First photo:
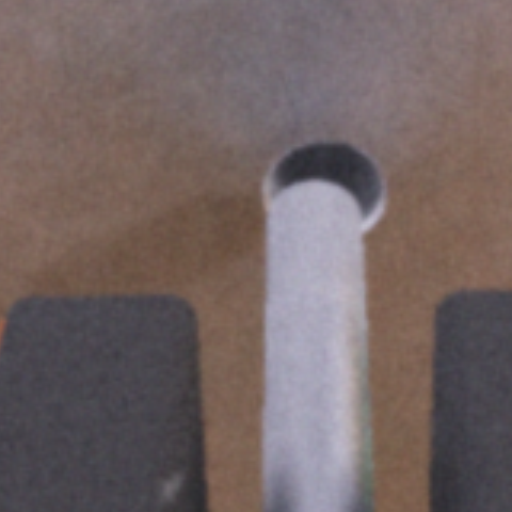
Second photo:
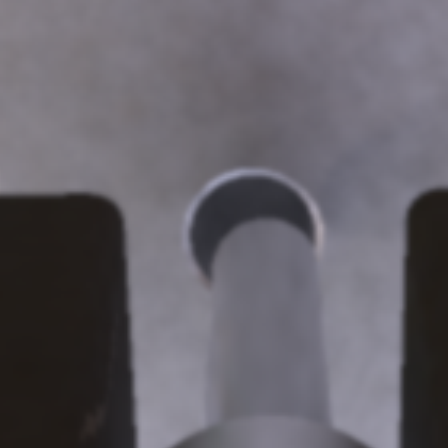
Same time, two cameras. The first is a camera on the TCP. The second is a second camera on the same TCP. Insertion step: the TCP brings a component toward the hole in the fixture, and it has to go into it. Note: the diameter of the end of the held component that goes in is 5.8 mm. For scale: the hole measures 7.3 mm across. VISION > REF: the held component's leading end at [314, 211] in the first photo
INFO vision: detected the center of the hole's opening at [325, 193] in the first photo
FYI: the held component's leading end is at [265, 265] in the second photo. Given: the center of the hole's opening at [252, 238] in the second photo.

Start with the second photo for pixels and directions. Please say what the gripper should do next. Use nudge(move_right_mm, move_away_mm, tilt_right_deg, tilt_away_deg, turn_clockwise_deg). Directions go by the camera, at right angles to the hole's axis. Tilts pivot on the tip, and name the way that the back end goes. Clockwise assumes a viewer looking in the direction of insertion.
nudge(-0.7, -0.7, 0, 0, 0)

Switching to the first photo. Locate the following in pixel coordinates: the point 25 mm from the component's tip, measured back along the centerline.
[318, 499]

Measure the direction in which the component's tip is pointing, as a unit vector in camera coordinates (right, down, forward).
[-0.01, -0.73, 0.69]

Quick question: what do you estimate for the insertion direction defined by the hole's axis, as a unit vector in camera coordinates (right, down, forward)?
[-0.01, -0.73, 0.69]

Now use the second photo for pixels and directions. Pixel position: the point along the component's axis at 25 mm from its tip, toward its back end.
[268, 434]

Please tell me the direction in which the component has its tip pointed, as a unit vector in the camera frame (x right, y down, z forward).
[0.00, -0.38, 0.92]

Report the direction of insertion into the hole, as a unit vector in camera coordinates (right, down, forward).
[0.00, -0.38, 0.92]

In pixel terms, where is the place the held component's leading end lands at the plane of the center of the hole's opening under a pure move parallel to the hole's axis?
[265, 250]

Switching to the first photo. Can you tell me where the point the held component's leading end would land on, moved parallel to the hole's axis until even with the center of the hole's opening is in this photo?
[313, 184]
